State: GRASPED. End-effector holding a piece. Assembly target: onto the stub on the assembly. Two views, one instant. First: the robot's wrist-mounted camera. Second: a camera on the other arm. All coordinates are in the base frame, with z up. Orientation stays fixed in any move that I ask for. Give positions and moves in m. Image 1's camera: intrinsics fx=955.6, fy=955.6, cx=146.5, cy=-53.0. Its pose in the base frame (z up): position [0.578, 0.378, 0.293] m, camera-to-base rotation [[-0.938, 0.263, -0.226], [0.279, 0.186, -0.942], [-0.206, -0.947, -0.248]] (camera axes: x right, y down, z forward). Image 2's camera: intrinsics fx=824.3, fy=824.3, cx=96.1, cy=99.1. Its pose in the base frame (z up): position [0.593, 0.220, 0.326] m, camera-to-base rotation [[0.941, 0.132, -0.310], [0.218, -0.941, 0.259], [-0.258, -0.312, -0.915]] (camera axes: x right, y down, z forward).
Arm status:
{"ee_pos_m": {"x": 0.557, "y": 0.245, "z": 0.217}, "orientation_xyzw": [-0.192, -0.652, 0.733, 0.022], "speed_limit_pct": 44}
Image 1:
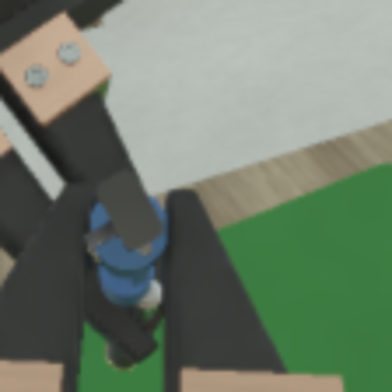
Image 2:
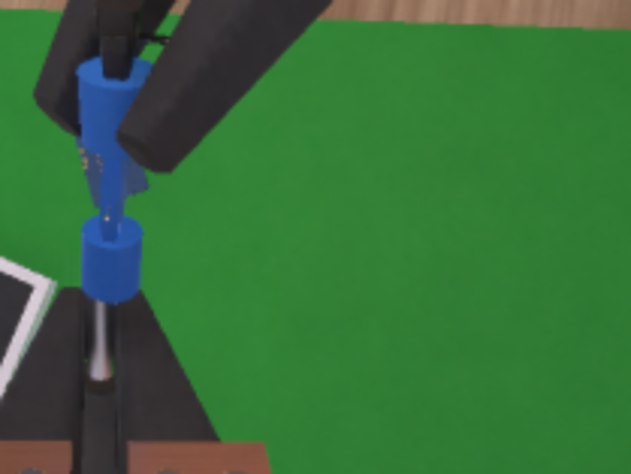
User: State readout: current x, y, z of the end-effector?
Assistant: {"x": 0.557, "y": 0.245, "z": 0.217}
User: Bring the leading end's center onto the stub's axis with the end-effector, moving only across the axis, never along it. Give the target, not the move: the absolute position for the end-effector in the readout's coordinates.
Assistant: {"x": 0.554, "y": 0.247, "z": 0.214}
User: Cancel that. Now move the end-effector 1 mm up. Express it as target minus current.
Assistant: {"x": 0.000, "y": 0.000, "z": 0.001}
